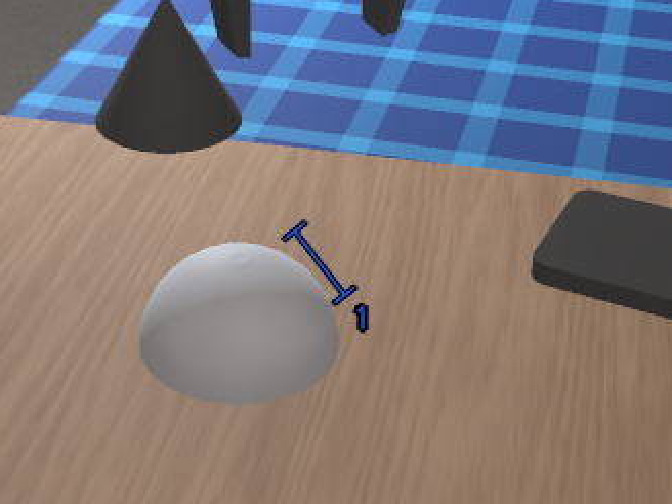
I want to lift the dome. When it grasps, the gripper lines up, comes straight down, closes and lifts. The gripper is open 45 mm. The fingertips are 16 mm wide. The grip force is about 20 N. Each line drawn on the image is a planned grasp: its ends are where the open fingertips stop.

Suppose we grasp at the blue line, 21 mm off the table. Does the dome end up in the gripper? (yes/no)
no
